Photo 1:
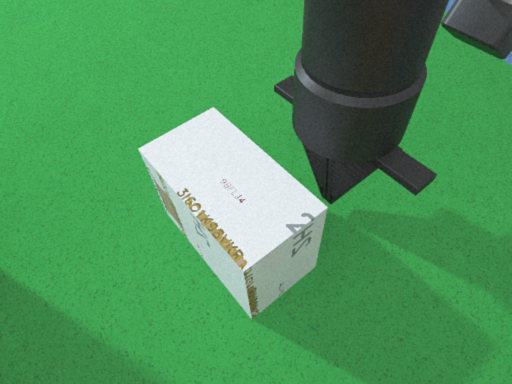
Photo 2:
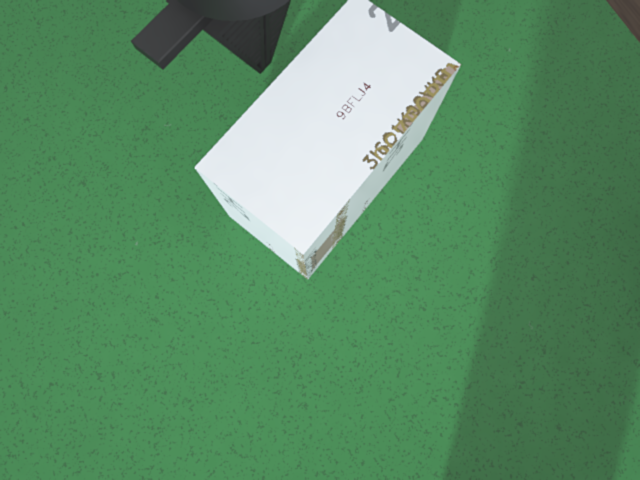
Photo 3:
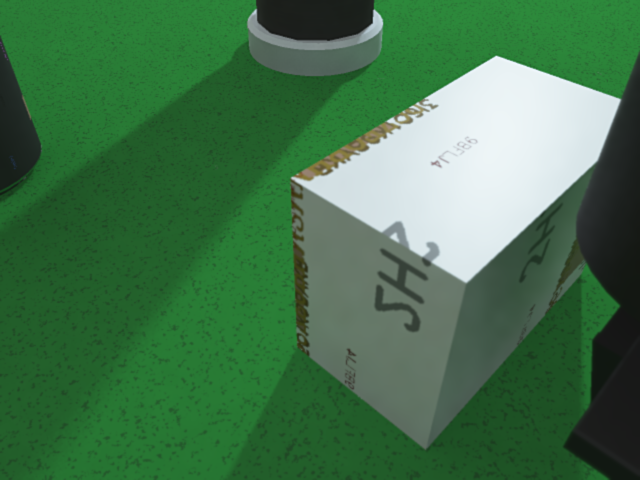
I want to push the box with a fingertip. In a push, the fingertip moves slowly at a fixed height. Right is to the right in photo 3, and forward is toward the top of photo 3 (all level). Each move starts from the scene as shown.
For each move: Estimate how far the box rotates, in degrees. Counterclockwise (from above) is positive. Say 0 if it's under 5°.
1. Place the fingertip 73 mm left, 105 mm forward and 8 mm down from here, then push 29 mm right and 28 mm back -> 0
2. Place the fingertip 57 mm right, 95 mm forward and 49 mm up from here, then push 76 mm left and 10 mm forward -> 17
